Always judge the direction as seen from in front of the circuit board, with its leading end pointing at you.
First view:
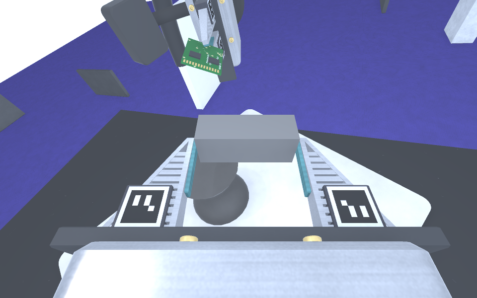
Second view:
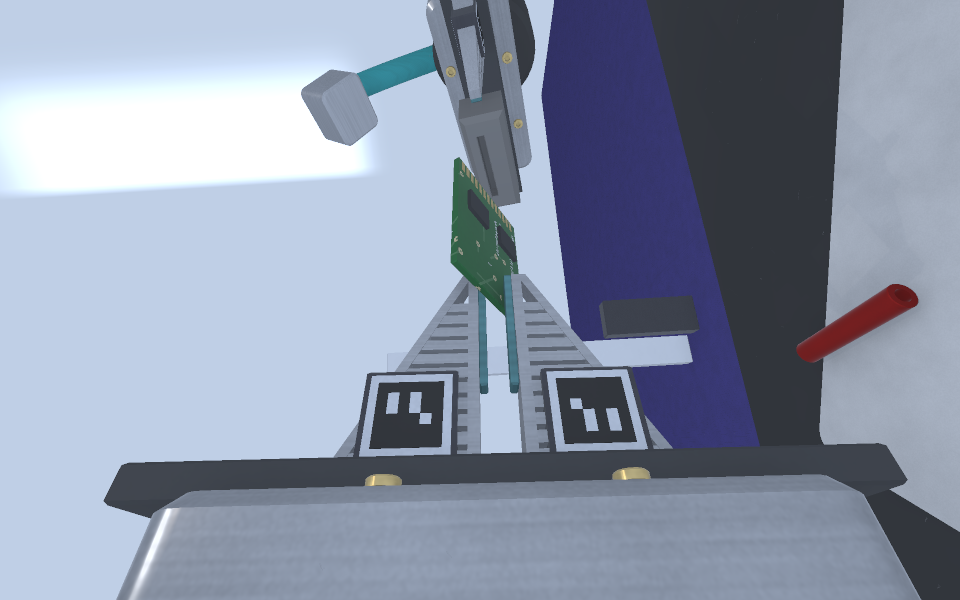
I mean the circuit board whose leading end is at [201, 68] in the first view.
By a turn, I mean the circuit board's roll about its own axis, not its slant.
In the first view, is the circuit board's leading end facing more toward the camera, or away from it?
toward
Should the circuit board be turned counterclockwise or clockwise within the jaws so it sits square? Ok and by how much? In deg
counterclockwise, 32°
